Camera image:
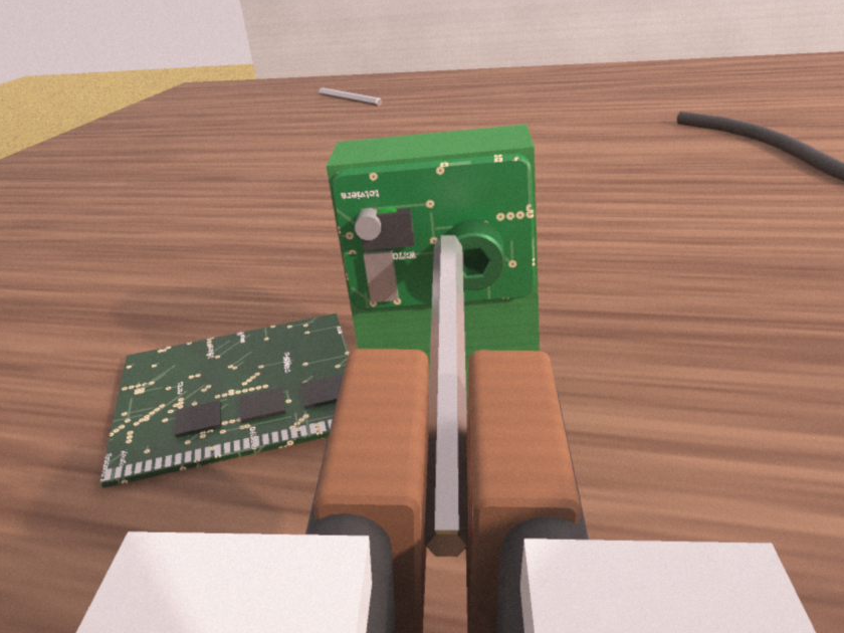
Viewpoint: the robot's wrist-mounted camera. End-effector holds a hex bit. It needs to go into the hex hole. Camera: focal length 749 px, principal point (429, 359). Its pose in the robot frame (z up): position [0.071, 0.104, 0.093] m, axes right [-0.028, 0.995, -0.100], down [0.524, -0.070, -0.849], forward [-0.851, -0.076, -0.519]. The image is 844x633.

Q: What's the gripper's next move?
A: Swing the hex bit's tail end 5.4° closer to the camera, pivoting on its tip. Roll it 5.5° counterclockwise, as seen from its tail end. Move the hex bit 4.1 mm right and 3.7 mm farther from the camera. Then guide it straight in.
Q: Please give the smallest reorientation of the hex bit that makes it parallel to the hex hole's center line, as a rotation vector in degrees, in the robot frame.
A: [0, -5, 0]
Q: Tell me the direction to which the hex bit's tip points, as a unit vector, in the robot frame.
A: [-1.00, 0.00, 0.09]
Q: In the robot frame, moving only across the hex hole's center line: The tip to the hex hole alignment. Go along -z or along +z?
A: -z
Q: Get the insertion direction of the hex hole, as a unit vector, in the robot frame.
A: [-1.00, 0.00, 0.00]
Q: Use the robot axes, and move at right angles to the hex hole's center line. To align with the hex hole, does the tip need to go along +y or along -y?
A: +y
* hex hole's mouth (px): (473, 263)
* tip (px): (448, 245)
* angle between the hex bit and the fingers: 5.4°
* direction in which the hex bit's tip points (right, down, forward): [0.02, -0.60, 0.80]
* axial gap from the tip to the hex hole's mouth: 1.2 mm
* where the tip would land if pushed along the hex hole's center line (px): (448, 242)
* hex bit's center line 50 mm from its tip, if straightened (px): (445, 435)
